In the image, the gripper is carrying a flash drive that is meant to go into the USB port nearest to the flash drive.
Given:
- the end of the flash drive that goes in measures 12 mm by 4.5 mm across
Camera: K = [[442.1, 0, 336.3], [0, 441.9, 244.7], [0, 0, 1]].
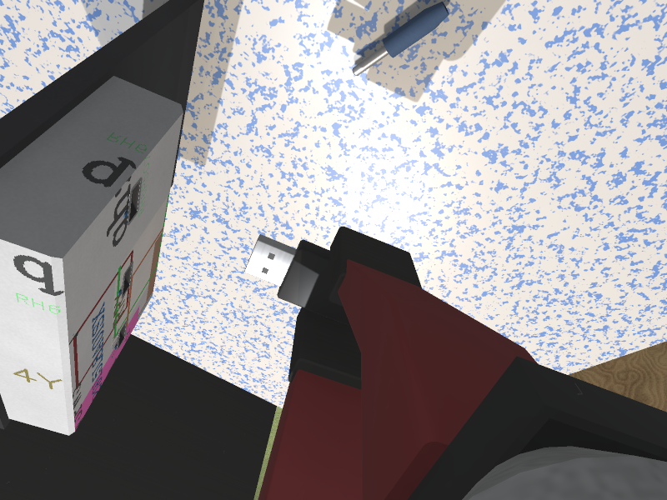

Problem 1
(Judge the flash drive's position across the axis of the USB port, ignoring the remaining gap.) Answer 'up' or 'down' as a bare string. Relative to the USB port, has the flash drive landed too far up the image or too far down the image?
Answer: down
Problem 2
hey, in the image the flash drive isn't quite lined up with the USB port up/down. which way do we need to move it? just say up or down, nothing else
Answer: up
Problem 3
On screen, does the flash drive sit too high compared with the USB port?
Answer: No
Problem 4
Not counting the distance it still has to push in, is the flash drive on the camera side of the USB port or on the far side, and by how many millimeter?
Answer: On the far side, 4 mm.
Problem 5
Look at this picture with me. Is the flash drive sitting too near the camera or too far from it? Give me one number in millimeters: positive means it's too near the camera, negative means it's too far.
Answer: -4 mm
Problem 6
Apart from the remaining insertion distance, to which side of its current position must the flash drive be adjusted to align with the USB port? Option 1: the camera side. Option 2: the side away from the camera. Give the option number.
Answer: 1
